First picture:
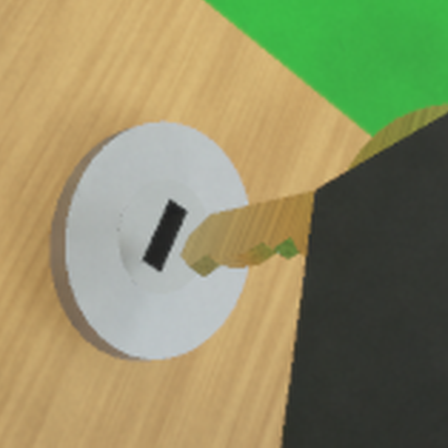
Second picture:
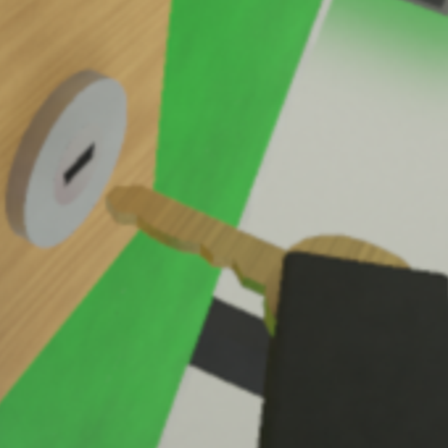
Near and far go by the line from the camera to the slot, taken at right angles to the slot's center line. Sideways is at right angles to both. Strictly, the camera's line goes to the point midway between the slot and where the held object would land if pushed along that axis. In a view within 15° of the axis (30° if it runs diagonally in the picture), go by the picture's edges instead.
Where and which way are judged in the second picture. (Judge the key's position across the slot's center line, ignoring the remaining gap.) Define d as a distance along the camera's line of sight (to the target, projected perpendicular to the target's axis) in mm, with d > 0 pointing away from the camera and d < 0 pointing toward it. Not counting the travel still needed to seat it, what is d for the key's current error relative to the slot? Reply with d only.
-1.7
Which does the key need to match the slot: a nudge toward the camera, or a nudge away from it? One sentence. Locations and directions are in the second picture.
It needs a nudge away from the camera.
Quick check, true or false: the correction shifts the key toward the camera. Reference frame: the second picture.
False
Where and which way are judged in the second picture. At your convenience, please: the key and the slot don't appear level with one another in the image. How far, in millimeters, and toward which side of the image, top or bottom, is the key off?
Toward the bottom, 2.4 mm
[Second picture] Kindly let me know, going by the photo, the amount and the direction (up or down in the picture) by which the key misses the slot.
Down, 2.4 mm
